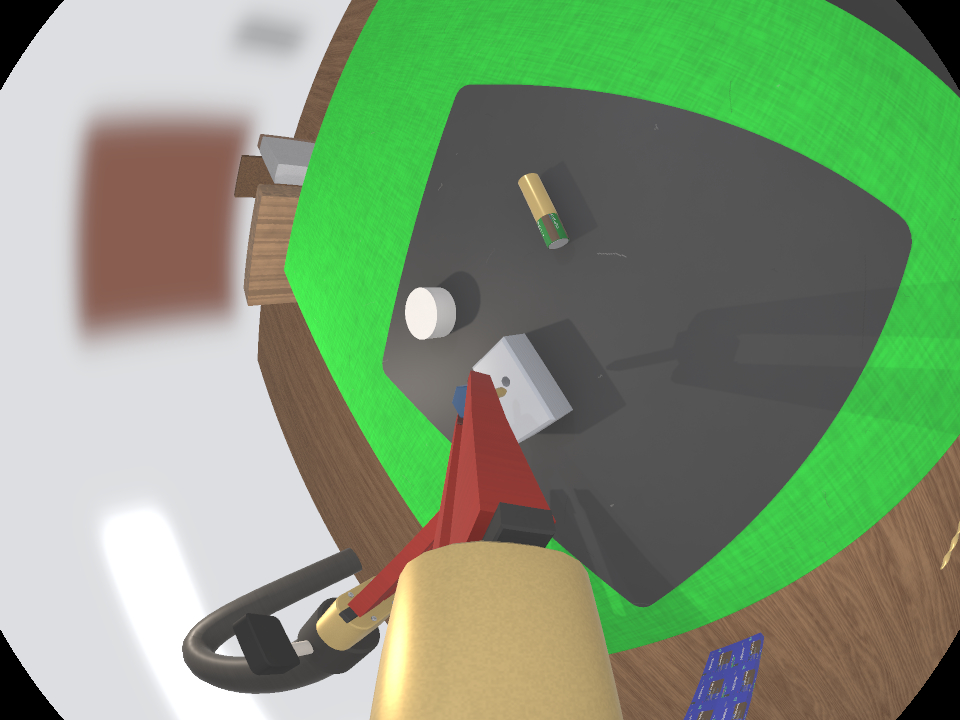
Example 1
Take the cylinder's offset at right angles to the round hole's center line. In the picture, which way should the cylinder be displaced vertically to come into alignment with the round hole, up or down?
Up

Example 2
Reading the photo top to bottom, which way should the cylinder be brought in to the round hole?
Toward the top

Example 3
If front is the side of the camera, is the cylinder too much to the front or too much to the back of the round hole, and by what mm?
Too much to the front, 5 mm.

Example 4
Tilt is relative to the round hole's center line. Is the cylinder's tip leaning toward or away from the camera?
It's leaning away from the camera.
